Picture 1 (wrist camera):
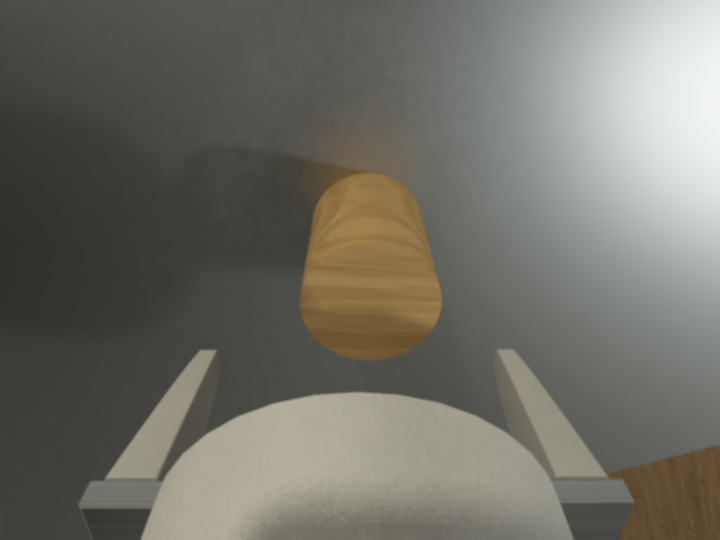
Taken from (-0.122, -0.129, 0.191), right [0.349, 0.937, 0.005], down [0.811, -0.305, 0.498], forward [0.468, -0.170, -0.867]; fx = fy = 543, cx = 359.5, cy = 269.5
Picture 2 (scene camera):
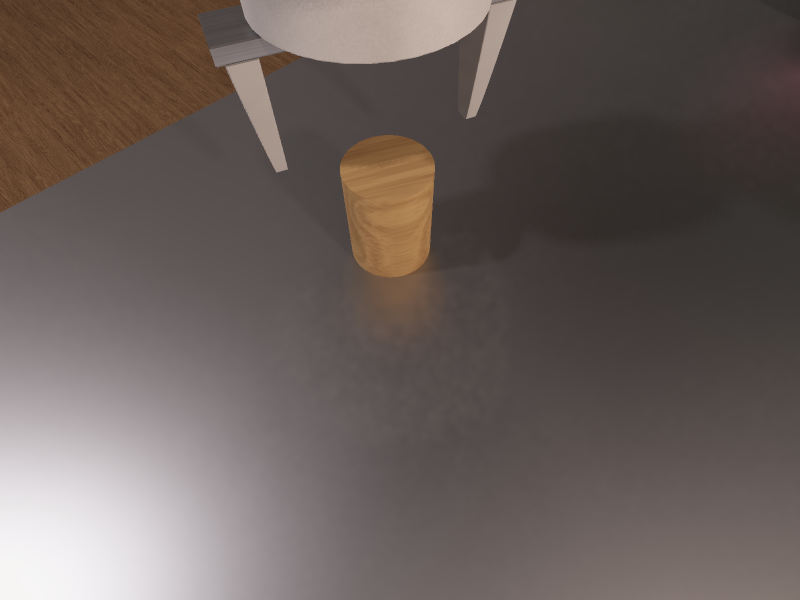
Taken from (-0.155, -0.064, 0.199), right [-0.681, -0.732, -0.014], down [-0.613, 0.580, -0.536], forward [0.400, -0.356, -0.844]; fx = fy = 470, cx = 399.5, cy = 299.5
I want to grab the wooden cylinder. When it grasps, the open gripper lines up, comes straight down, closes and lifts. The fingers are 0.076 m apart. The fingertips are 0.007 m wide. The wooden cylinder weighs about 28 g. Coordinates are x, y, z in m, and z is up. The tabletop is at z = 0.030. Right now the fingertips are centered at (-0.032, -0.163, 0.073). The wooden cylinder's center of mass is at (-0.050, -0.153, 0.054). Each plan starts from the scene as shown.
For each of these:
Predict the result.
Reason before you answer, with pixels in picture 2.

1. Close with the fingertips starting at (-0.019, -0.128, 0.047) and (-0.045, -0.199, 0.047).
Open fingertips: (299, 210) and (456, 163)
Their height above the table: 0.017 m
Way in: clear.
The fingers overlap it by 0.030 m from their tips.
They meet a corner or a slope.
That's too steep for friction to hold.
Answer: It slips out as the fingers close.

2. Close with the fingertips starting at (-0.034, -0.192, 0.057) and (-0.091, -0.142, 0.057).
Open fingertips: (430, 141) and (443, 278)
Their height above the table: 0.027 m
Way in: clear.
The fingers overlap it by 0.020 m from their tips.
They meet a corner or a slope.
That's too steep for friction to hold.
Answer: It slips out as the fingers close.
